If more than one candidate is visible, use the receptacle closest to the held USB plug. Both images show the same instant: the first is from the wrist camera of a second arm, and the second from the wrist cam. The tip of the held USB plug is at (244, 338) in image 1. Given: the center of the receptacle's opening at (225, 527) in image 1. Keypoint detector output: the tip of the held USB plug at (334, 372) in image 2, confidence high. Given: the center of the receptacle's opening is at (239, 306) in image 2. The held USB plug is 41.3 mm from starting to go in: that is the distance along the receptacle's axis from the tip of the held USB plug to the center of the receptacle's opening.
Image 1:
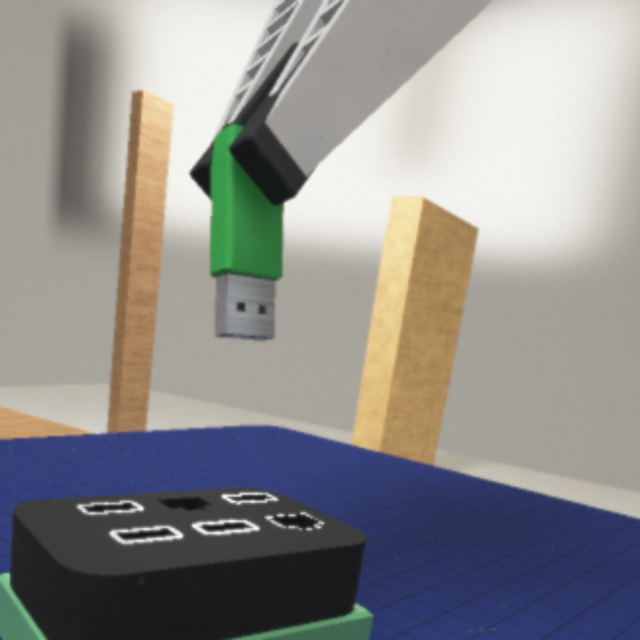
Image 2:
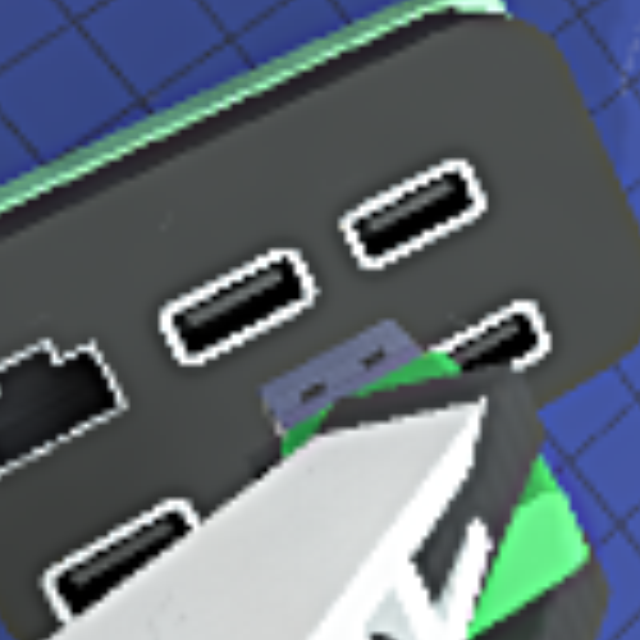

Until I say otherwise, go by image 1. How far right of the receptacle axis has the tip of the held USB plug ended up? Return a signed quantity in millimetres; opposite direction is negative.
-0.8
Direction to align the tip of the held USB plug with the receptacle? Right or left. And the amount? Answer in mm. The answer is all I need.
0.8 mm right
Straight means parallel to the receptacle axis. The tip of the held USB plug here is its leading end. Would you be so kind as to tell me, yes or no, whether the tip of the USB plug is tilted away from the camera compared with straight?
No
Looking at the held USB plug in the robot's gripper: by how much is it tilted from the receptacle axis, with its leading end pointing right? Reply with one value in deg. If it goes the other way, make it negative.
6
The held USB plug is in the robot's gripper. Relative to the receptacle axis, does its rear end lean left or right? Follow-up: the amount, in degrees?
6 degrees left
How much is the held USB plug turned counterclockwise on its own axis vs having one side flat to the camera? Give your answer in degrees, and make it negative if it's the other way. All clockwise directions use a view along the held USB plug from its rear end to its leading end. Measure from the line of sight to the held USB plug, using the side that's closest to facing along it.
35
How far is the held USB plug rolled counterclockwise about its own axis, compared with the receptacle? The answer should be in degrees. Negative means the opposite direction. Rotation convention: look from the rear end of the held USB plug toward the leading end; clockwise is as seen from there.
-1
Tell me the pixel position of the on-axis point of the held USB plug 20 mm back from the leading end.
(247, 237)
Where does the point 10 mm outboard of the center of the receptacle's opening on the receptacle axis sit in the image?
(231, 483)
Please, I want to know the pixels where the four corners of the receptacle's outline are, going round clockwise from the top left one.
(195, 525), (242, 521), (256, 528), (207, 533)
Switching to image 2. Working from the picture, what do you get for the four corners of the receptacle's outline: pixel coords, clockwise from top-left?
(167, 316), (287, 253), (308, 296), (189, 359)
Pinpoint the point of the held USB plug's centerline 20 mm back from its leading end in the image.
(406, 464)
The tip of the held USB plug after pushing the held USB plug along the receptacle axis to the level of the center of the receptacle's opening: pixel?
(250, 289)
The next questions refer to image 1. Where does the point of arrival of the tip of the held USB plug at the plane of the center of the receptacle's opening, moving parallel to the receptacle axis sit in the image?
(222, 529)
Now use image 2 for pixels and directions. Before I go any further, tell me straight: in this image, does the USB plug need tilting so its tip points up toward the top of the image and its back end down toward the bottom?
No
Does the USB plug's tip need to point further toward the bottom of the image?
Yes
